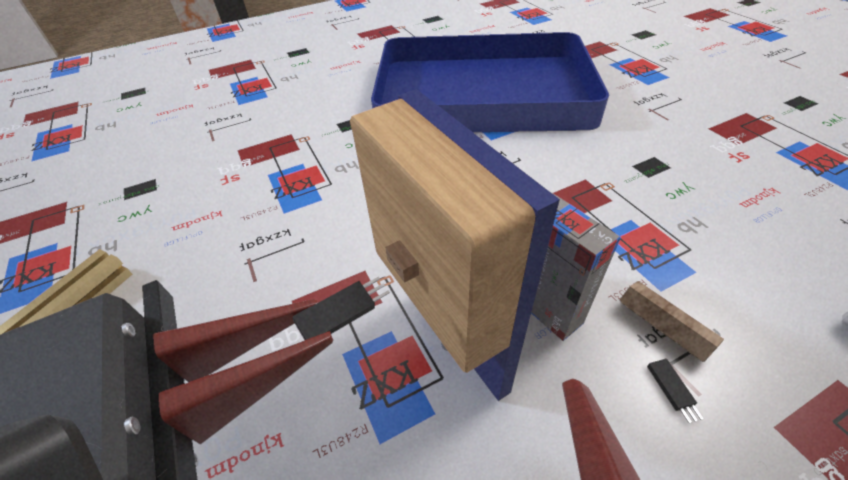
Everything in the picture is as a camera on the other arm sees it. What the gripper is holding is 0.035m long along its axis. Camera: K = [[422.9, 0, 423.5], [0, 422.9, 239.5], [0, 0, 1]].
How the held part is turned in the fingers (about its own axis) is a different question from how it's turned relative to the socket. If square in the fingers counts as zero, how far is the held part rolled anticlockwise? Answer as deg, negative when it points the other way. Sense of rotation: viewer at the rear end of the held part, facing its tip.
-12

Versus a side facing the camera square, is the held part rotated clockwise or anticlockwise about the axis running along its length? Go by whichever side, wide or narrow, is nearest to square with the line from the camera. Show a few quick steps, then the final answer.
Across its tip, its midline runs from (378, 277) to (389, 292)
Square to the camera, that would run from (379, 275) to (389, 293)
So it's rolled about 22° anticlockwise
Answer: Anticlockwise

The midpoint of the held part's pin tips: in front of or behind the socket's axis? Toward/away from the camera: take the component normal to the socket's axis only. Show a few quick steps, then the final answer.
Tip at (384, 284), socket at (394, 264)
Gap along the axis ≈ 11.8 mm
Pushed straight in, it lands at (410, 271)
Its miss has a component of 10.9 px toward the viewer
Scale that way ≈ 0.61 px/mm
Offset = 10.9 / 0.61 = 17.9 mm
Answer: In front

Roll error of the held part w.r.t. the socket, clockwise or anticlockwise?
Clockwise

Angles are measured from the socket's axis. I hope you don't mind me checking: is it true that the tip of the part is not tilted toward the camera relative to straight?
Yes
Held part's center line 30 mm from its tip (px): (313, 324)
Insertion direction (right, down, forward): [0.85, -0.41, 0.33]
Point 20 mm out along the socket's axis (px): (353, 285)
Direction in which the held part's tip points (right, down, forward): [0.80, -0.43, 0.41]
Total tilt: 6 deg
